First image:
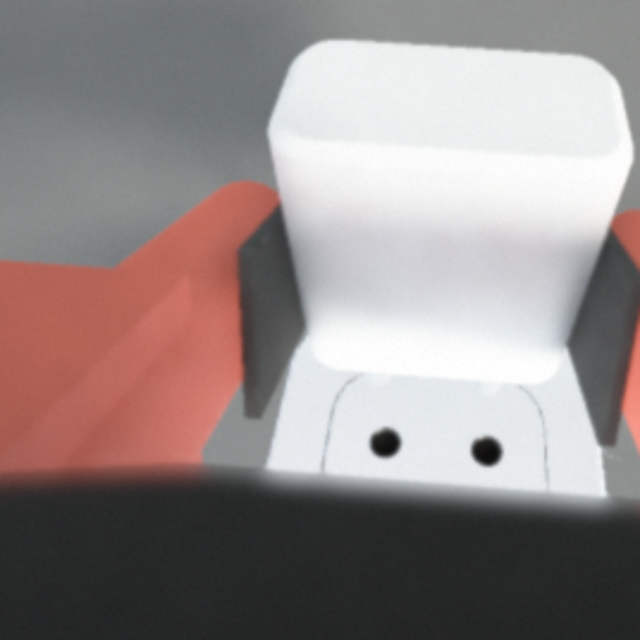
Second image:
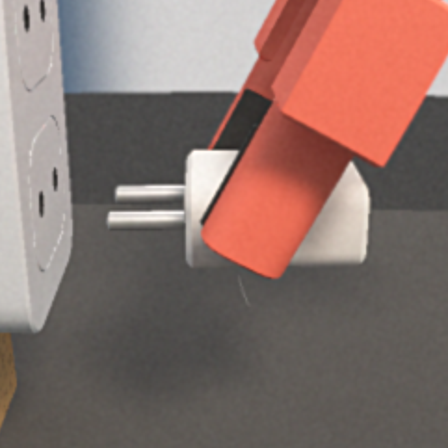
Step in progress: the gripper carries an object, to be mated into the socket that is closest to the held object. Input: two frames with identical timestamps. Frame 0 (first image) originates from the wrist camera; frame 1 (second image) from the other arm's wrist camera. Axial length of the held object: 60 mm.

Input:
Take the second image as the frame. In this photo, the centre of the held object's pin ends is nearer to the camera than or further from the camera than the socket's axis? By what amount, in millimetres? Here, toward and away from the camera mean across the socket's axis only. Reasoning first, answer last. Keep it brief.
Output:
The second image: tip at (112, 207), socket at (48, 191)
The first image: tip at (432, 380), socket at (436, 446)
Let g be the gap along the axis, d the offset away from the second image's camera, and s the offset downward in the second image
s ≈ 4.3 mm
In the second image it looks 15.6 mm out along the axis: 0.98 g + 0.19 d = 15.6
In the first image it looks -1.8 mm across the axis (right is positive): -0.96 d + 0.3 s = -1.8
Solving: g = 15.3 mm, d = 3.2 mm
Answer: 3.2 mm further
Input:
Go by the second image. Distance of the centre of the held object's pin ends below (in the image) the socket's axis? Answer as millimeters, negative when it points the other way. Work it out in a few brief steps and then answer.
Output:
Tip at (112, 207), socket at (48, 191)
Gap along the axis ≈ 15.3 mm
Pushed straight in, it lands at (51, 208)
Its miss has a component of 17.5 px toward the bottom of the picture
Scale that way ≈ 4.04 px/mm
Offset = 17.5 / 4.04 = 4.3 mm
Answer: 4.3
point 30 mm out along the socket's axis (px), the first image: (443, 363)
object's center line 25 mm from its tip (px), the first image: (438, 294)
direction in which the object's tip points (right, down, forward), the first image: [-0.03, 0.66, 0.75]
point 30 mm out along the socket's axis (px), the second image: (171, 189)
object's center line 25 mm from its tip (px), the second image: (213, 206)
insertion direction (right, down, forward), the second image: [-0.99, 0.01, 0.11]
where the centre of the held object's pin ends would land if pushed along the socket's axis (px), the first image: (429, 420)
